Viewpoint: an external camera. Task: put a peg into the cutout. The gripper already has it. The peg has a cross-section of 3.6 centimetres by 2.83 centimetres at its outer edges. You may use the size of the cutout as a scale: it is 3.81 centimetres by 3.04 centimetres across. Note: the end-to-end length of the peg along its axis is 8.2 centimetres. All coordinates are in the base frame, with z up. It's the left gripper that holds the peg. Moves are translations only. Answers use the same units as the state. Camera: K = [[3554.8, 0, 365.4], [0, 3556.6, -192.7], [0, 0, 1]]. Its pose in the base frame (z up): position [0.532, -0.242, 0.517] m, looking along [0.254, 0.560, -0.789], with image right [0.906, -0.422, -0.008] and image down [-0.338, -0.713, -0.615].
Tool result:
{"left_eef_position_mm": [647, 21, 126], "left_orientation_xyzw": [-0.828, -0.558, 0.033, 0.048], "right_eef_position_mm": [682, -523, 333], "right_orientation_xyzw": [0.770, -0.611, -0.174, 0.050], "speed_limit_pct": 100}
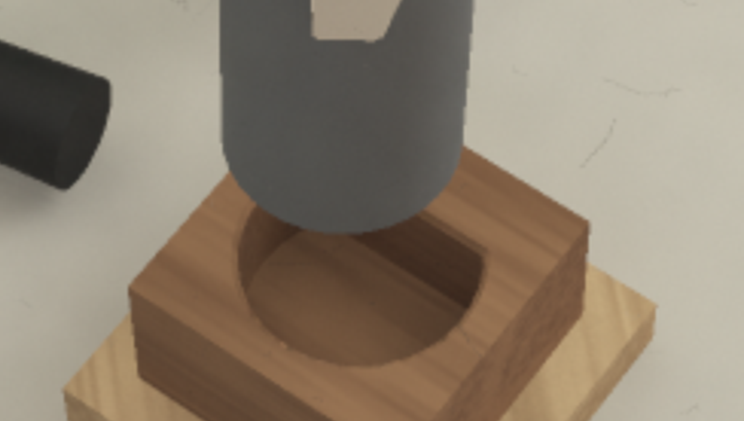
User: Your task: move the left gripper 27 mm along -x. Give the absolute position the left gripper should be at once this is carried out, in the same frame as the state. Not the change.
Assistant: [620, 21, 126]

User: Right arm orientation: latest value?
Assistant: [0.770, -0.611, -0.174, 0.050]

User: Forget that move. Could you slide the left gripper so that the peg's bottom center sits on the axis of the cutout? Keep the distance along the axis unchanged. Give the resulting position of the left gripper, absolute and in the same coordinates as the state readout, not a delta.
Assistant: [648, 18, 126]
